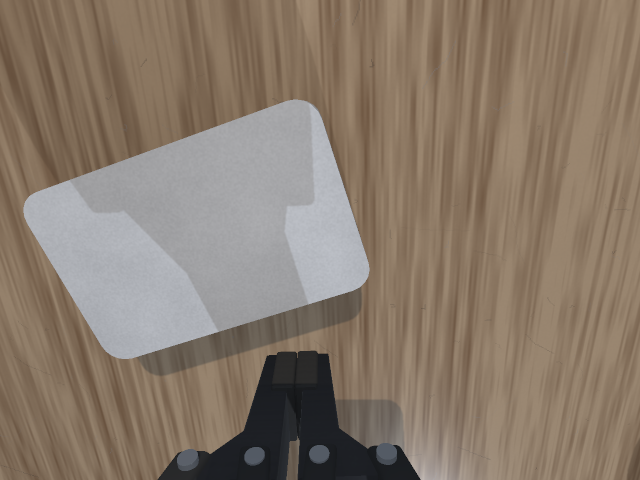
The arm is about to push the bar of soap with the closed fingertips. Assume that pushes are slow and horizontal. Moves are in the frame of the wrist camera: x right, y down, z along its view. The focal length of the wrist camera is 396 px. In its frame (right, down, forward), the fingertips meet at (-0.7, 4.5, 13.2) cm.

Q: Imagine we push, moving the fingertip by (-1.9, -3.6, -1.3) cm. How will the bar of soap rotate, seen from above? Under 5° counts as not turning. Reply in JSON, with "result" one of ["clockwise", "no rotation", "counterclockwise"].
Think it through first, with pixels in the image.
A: The push goes from (298, 376) to (233, 270).
In the image, it goes mostly up.
The center of mass is at (212, 230). Projected to the push's height, it's at (209, 233).
The push's line passes through the center of mass.
Pushing up, through the center of mass, slides it with almost no turn.
Answer: {"result": "no rotation"}
